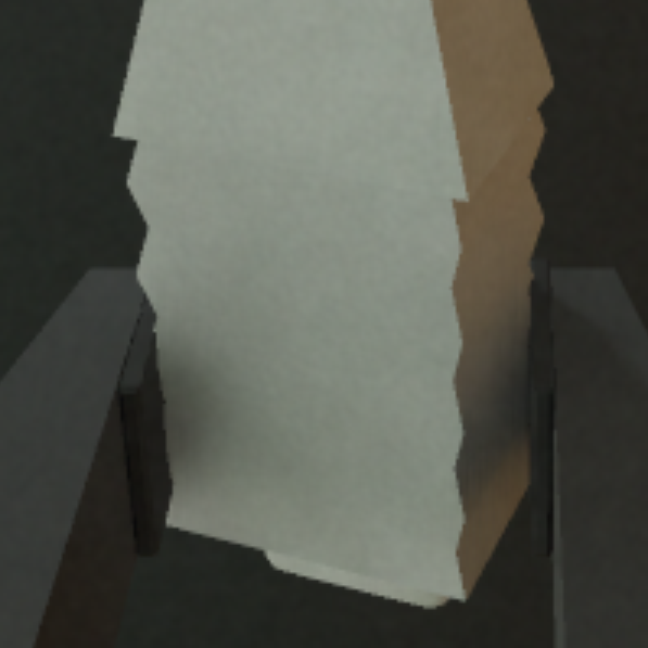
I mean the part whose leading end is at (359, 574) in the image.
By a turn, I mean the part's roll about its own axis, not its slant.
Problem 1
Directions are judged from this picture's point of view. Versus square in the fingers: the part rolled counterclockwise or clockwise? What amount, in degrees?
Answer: clockwise, 19.8°

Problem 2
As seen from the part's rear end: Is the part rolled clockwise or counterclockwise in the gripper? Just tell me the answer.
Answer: clockwise

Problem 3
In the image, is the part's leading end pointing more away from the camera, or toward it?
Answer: away
